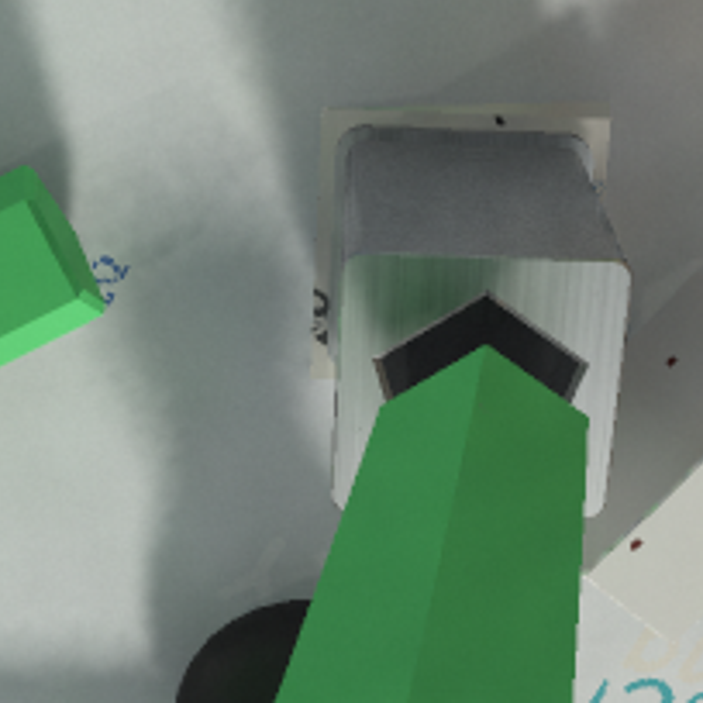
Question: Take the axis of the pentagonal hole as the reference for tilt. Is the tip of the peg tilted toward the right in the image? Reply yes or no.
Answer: yes
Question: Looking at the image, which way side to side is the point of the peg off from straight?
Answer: Right
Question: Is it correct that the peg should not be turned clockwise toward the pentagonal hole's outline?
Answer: No
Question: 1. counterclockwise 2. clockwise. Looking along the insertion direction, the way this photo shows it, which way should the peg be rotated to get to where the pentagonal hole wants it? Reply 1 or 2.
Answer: 2
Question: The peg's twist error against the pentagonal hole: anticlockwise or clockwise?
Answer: The twist error is anticlockwise.
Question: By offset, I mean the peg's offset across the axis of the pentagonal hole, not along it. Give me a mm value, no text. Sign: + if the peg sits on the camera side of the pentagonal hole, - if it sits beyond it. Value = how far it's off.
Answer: -1
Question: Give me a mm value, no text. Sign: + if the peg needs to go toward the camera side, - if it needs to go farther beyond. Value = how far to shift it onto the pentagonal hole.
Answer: 1
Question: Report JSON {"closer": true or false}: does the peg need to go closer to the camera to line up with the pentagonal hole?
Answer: {"closer": true}
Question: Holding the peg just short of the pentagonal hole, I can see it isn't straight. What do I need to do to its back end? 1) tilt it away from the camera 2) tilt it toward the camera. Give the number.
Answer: 1
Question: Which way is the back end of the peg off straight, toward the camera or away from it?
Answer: Toward the camera, by 2°.
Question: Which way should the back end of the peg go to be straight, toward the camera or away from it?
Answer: Away from the camera, by 2°.
